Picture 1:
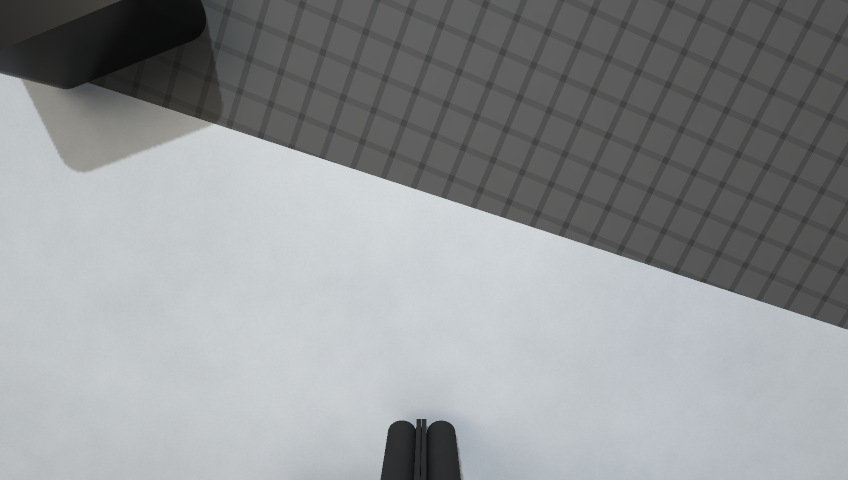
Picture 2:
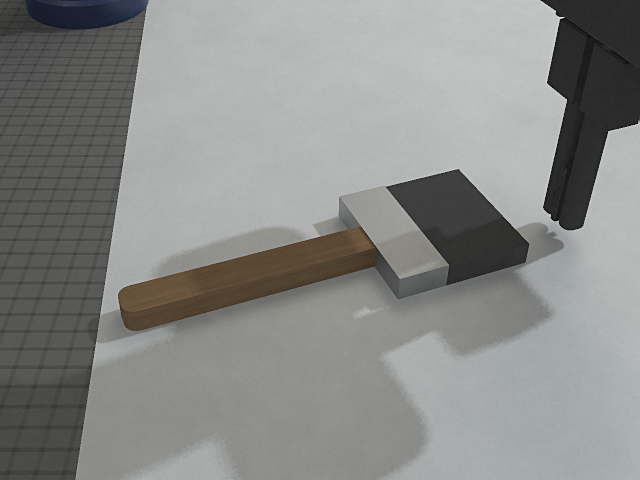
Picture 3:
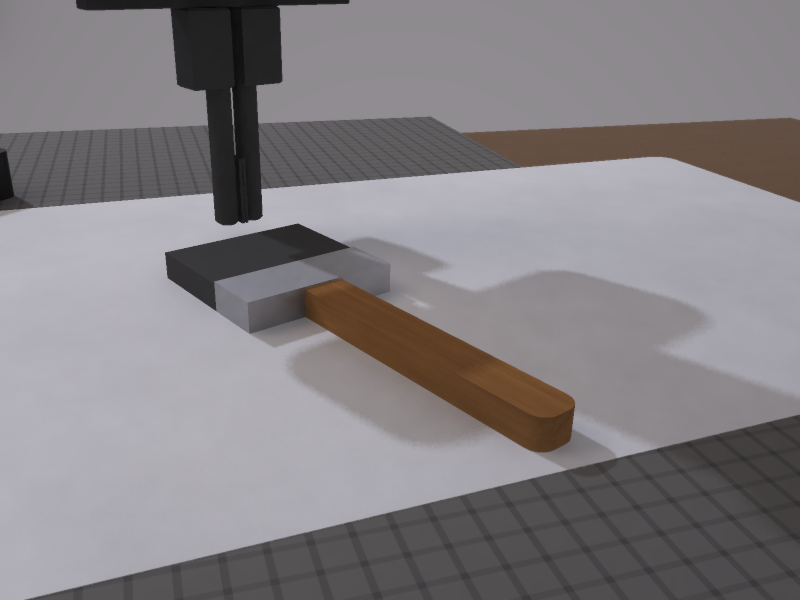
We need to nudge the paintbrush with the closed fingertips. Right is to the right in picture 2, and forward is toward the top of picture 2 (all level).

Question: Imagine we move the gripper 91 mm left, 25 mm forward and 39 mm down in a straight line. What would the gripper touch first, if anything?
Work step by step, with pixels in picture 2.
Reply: Path of the gripper's tip: (562, 217) to (378, 243)
Height above the table: 9 mm to -31 mm
After 22 mm, a finger hits the table at (510, 226).
Answer: The table
